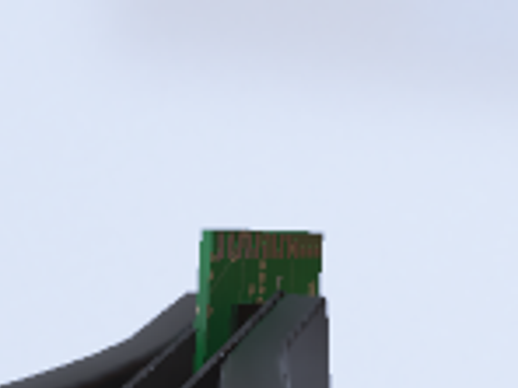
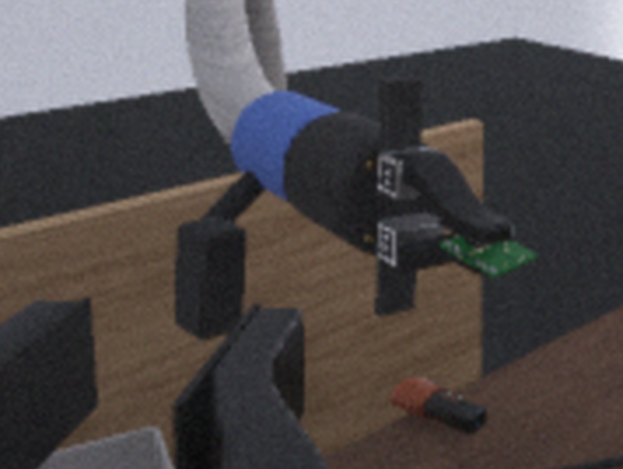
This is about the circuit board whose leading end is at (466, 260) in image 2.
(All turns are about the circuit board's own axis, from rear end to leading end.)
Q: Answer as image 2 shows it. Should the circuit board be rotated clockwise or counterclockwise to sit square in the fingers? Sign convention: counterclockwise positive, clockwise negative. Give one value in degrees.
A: 13
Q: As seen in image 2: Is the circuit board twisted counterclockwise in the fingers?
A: No
